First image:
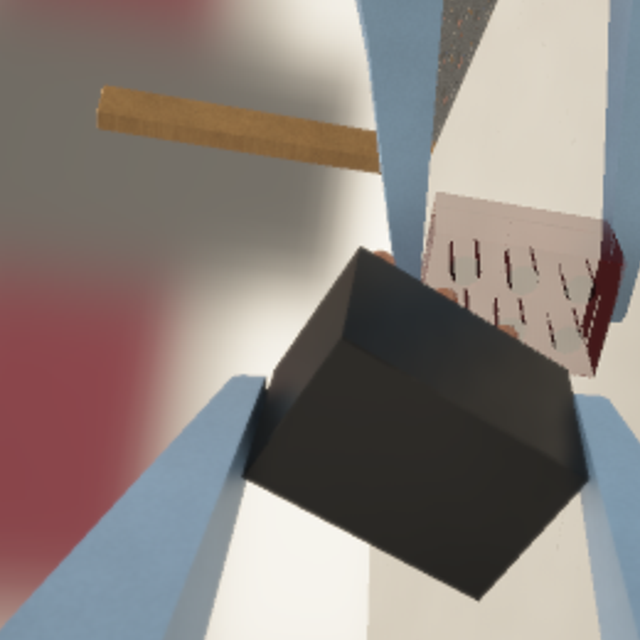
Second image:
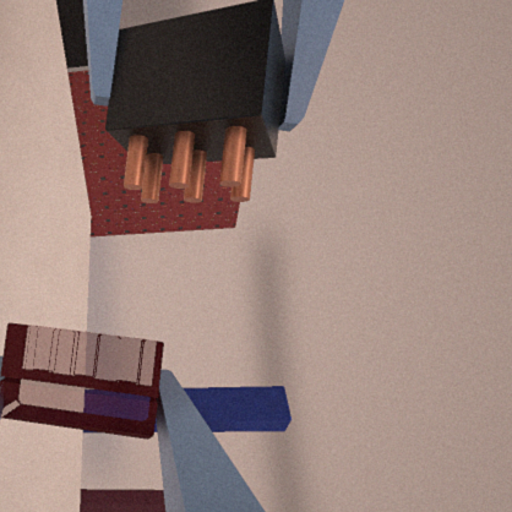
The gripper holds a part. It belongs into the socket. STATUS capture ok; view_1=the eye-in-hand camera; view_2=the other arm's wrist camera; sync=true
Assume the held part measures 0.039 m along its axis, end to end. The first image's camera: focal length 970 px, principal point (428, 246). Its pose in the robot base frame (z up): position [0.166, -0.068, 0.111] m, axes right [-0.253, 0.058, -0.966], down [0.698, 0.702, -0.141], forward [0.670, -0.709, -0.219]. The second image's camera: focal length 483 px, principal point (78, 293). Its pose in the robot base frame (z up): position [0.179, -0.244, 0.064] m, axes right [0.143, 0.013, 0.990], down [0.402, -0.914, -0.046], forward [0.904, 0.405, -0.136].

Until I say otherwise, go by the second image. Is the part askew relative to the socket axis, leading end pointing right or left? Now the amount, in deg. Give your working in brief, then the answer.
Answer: Leading end at (186, 193)
30 mm back along its center line: (199, 78)
If it were straight, that would be at (198, 78)
The difference has a component of 0.3 px right
At about 3.98 px/mm, that's 0.3 / 3.98 = 0.1 mm
Its back end leans asin(0.1 / 30) = 0° that way
So: 0°

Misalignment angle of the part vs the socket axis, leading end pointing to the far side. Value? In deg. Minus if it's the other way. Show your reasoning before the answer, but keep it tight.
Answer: If it were straight, the part would be seen about 107° from end-on
It's seen about 107° from end-on
Its back end leans 107 - 107 = 0°
So: 0

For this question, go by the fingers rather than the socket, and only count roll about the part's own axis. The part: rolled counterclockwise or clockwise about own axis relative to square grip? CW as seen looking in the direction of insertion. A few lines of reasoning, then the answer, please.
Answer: Across its leading end, its midline runs from (135, 194) to (242, 191)
Square in the fingers, that would run from (132, 186) to (239, 200)
So it's rolled about 30° clockwise
So: Clockwise

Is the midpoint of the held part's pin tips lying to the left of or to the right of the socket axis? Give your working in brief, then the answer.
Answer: Leading end at (186, 193), socket at (88, 332)
Gap along the axis ≈ 37.6 mm
Pushed straight in, it lands at (169, 342)
Its miss has a component of 81.6 px right
Scale that way ≈ 3.85 px/mm
Offset = 81.6 / 3.85 = 21.2 mm
So: Right

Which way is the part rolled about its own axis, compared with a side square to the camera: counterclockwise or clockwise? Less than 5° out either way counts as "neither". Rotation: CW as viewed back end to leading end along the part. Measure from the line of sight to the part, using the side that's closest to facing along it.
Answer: Clockwise

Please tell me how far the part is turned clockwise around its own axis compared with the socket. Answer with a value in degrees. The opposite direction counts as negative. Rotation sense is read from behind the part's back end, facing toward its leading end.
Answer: 24

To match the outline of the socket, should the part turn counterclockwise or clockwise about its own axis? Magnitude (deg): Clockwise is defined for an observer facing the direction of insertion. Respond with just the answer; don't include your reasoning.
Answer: Counterclockwise, 24°

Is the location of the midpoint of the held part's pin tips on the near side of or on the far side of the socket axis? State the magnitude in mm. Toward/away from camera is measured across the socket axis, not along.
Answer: Near side, 12.7 mm

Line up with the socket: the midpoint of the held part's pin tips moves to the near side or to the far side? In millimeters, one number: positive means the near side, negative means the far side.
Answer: -12.7
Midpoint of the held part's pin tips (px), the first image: (422, 327)
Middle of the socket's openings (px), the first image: (517, 308)
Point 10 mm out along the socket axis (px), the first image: (520, 332)
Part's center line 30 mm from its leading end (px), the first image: (417, 436)
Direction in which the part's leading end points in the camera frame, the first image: [0.02, -0.41, 0.91]
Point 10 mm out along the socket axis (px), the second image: (92, 296)
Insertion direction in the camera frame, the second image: [-0.12, 0.99, -0.07]
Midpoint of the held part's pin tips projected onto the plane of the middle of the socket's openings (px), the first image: (427, 235)
